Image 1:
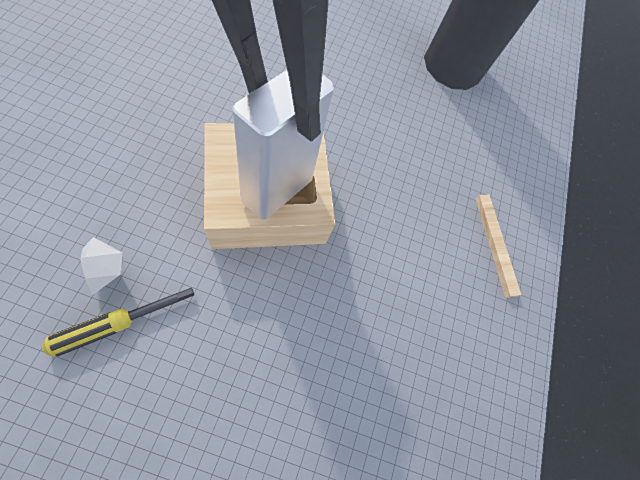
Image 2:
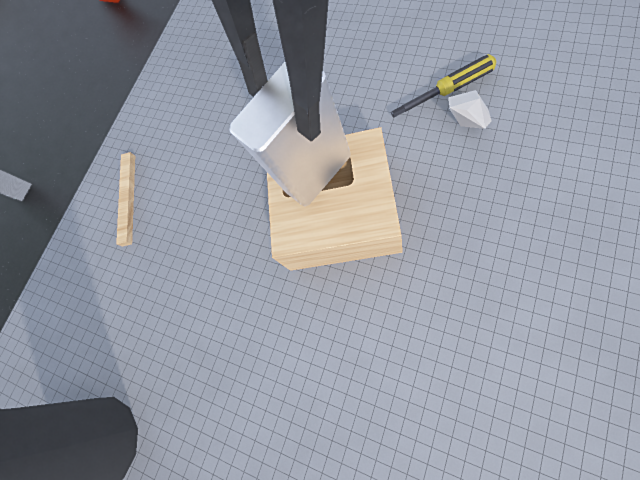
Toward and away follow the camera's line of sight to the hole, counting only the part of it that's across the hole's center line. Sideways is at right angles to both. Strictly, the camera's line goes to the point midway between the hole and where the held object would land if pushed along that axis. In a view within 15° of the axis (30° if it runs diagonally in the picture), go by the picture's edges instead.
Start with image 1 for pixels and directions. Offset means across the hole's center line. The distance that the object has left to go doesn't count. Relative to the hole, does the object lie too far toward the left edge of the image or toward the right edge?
It lies too far toward the left edge.
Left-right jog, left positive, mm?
-1.2 mm
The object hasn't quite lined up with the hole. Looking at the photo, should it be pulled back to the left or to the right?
It should be pulled back to the right.
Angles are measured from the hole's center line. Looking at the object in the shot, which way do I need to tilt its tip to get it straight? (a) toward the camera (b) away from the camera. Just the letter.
b
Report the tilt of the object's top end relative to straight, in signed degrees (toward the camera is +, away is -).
-4°
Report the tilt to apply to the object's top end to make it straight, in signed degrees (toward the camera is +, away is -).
+4°
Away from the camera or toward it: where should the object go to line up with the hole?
Away from it
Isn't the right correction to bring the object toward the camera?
No
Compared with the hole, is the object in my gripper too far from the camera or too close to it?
It's too close to the camera.
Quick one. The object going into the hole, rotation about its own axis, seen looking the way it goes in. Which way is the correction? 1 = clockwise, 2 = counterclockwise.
1
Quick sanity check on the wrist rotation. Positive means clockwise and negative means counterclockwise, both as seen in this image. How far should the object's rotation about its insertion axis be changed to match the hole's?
42°
